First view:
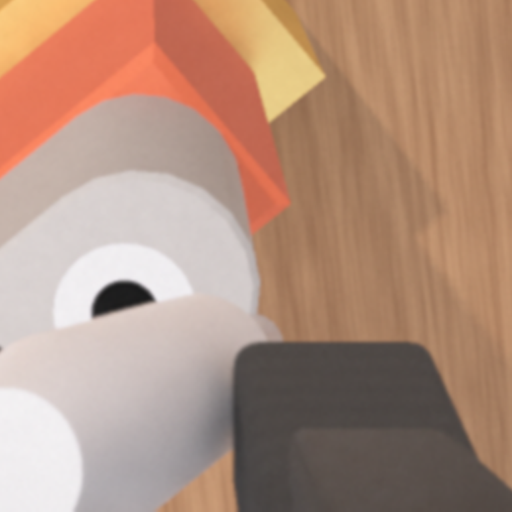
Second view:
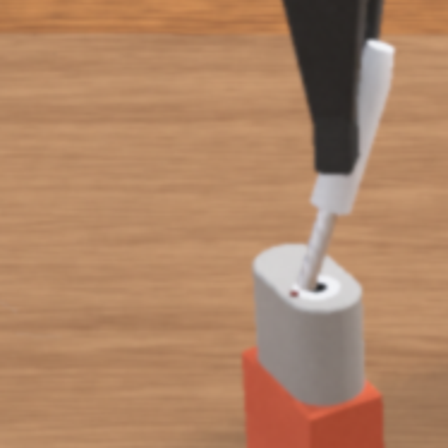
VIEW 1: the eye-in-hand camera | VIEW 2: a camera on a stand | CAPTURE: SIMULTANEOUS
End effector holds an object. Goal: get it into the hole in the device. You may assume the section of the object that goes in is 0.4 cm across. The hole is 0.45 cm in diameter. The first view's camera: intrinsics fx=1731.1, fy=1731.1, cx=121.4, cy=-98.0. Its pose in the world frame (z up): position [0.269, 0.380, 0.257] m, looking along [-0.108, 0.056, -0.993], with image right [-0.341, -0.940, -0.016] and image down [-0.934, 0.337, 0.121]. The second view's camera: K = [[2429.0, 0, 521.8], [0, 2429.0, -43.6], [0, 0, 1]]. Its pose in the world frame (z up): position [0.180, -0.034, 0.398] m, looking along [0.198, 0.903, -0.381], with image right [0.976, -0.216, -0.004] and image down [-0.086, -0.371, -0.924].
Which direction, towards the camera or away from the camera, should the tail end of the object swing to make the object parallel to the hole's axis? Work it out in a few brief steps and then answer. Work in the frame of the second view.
If it were straight, the object would be seen about 60° from end-on
It's seen about 70° from end-on
Its tail end leans 70 - 60 = 10° away from the camera, so its tip points towards the camera
Answer: Towards
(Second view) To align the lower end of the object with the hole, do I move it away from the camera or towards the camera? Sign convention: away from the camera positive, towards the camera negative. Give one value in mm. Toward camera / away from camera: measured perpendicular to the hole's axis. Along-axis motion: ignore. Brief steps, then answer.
The second view: tip at (305, 288), hole at (316, 287)
The first view: tip at (253, 345), hole at (124, 312)
Let g be the gap along the axis, d the offset away from the second view's camera, and s the offset to the right in the second view
s ≈ -2.3 mm
In the second view it looks 0.0 mm out along the axis: 0.87 g + 0.5 d = 0.0
In the first view it looks 8.2 mm across the axis (right is positive): -0.96 d - 0.27 s = 8.2
Solving: g = 4.5 mm, d = -7.9 mm
Answer: 7.9
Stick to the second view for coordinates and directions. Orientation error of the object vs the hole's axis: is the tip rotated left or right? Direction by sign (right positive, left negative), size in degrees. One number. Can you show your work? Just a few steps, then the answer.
Tip at (305, 288)
50 mm back along its center line: (377, 56)
If it were straight, that would be at (295, 60)
The difference has a component of 83.3 px right
At about 5.18 px/mm, that's 83.3 / 5.18 = 16.1 mm
Its tail end leans asin(16.1 / 50) = 19° that way, so its tip points left
Answer: -19
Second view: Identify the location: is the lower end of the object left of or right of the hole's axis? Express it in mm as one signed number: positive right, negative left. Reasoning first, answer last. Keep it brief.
Tip at (305, 288), hole at (316, 287)
Gap along the axis ≈ 4.6 mm
Pushed straight in, it lands at (305, 308)
Its miss has a component of 11.7 px left
Scale that way ≈ 4.98 px/mm
Offset = 11.7 / 4.98 = 2.3 mm
Answer: -2.3
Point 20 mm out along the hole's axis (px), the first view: (119, 443)
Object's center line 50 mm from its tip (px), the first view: (24, 460)
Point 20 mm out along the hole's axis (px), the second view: (313, 200)
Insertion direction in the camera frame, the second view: [0.00, 0.92, 0.38]
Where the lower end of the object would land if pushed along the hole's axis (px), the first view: (249, 319)
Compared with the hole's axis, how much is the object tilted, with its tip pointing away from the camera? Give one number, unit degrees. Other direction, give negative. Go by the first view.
17
